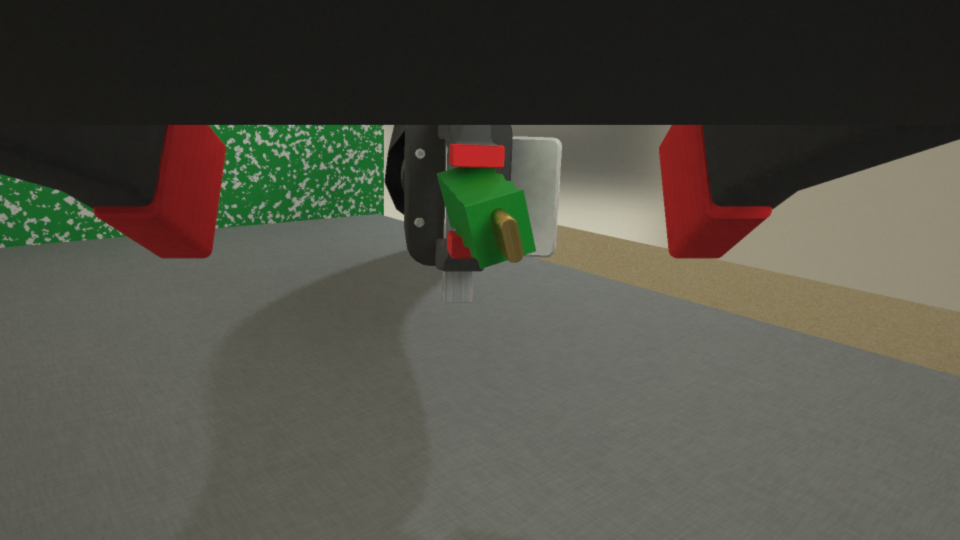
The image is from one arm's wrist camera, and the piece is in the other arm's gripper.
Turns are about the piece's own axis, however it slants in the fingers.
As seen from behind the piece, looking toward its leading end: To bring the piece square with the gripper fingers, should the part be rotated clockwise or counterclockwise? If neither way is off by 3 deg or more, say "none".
Counterclockwise
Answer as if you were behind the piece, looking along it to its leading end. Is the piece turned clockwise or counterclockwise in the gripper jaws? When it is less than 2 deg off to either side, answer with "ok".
Clockwise
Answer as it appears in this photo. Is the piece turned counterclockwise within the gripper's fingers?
Yes
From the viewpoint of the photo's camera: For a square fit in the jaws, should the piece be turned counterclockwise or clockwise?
Clockwise
